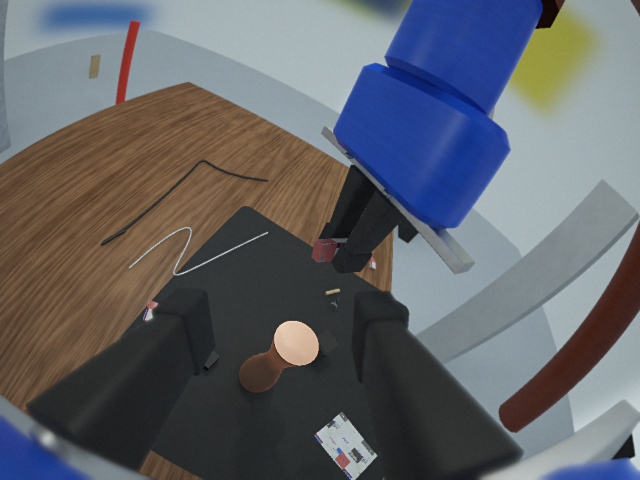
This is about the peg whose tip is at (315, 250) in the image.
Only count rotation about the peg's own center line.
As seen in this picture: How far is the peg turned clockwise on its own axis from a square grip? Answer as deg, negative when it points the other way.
-18
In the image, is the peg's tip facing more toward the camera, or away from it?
Toward
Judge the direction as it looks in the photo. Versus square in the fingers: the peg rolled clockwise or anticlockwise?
Anticlockwise
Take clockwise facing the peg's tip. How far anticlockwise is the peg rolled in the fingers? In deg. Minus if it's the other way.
18
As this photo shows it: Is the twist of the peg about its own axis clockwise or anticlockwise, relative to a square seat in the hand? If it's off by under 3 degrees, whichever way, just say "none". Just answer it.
Anticlockwise
